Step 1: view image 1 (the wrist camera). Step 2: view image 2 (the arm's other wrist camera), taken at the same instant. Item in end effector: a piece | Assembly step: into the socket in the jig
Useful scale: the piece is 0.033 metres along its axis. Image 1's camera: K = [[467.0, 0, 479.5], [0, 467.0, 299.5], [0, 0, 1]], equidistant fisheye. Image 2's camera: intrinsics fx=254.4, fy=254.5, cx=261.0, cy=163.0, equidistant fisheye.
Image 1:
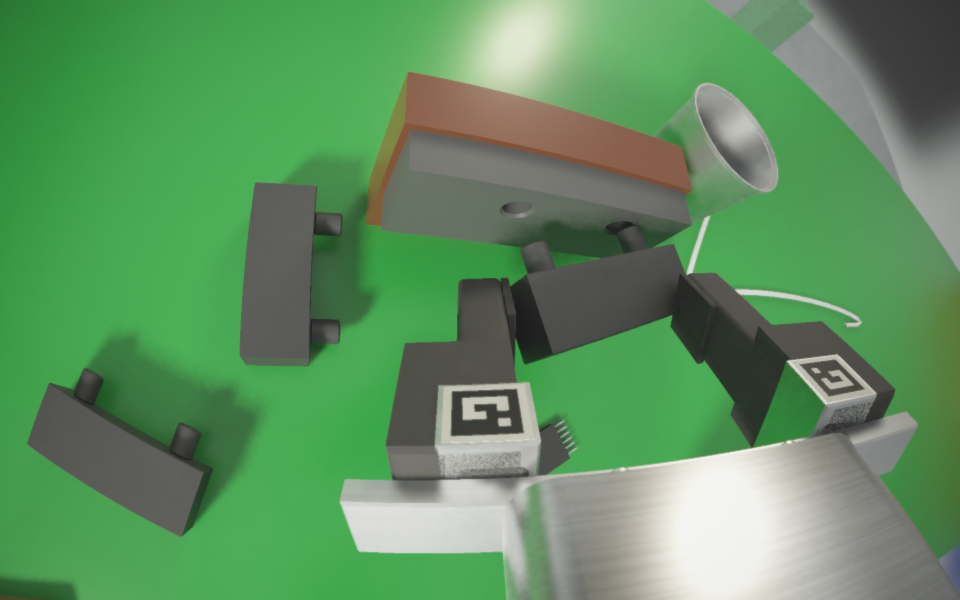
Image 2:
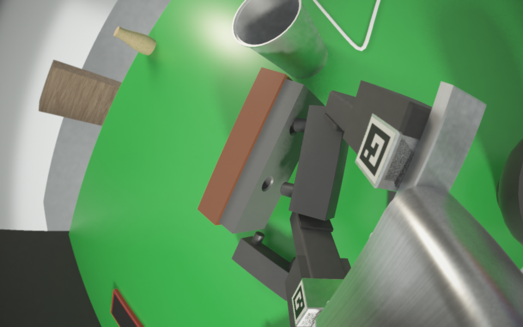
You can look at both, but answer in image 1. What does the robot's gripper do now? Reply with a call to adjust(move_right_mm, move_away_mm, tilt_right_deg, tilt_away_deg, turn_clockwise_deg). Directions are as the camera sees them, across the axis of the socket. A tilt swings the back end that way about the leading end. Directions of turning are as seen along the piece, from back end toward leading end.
adjust(-3.2, 0.2, -13, -10, 1)
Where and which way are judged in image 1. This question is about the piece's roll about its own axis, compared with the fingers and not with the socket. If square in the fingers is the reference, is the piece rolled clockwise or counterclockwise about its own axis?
Clockwise
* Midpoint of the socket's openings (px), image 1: x=571, y=219
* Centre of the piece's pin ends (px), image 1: x=583, y=236
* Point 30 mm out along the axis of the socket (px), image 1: x=582, y=307
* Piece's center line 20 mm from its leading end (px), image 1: x=605, y=294
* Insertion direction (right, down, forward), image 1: [-0.04, -0.96, 0.29]
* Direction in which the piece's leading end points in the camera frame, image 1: [-0.30, -0.94, 0.17]
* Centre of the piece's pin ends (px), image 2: x=289, y=156
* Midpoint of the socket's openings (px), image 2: x=281, y=155
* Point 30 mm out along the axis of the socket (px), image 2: x=321, y=177
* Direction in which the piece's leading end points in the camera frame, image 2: [-0.82, -0.16, 0.55]
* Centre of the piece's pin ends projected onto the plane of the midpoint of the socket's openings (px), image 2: x=281, y=152
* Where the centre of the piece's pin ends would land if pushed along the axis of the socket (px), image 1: x=581, y=217
